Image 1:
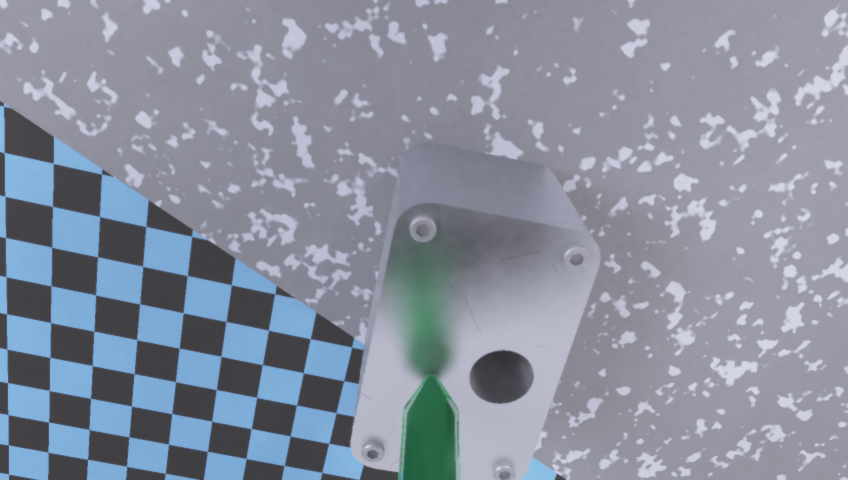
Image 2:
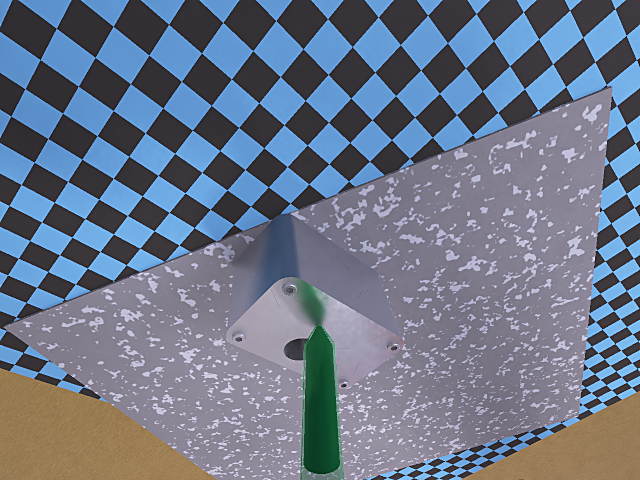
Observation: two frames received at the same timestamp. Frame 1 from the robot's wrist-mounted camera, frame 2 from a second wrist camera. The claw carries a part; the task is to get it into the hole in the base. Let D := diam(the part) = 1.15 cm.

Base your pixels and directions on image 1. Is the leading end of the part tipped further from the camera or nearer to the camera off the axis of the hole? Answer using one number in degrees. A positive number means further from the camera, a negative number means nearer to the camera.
-7
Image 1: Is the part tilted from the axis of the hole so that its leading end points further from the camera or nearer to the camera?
nearer
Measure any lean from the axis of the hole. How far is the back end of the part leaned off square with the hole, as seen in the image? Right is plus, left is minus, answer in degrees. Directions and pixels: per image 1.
-3°
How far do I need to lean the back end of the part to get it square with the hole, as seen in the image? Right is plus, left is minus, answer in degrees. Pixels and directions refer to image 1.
3°
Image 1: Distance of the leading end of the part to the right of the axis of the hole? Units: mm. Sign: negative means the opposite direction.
-15.2
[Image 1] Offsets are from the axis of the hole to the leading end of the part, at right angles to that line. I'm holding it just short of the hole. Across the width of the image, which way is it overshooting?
To the left.
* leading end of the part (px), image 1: [431, 378]
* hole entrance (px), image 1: [501, 377]
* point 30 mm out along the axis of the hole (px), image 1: [521, 479]
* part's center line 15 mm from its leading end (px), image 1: [430, 431]
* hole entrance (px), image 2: [300, 349]
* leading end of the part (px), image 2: [319, 326]
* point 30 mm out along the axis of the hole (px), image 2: [306, 420]
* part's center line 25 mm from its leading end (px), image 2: [320, 379]
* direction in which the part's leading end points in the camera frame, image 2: [-0.02, -0.49, 0.87]
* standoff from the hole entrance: 0.3 mm
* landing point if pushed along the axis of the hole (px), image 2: [318, 326]
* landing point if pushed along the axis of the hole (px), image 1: [431, 377]
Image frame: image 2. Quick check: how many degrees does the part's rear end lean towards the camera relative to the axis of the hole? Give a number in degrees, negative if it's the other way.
+6
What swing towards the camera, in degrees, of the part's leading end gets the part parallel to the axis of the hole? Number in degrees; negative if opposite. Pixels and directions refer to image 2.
+6
